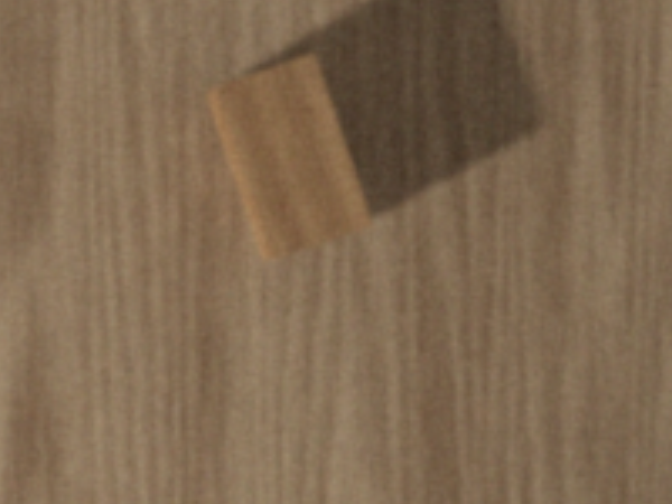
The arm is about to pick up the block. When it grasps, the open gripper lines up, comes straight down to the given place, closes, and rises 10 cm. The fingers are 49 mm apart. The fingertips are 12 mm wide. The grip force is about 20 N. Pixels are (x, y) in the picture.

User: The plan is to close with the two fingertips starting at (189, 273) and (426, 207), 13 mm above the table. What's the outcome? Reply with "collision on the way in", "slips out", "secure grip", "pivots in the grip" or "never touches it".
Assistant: secure grip
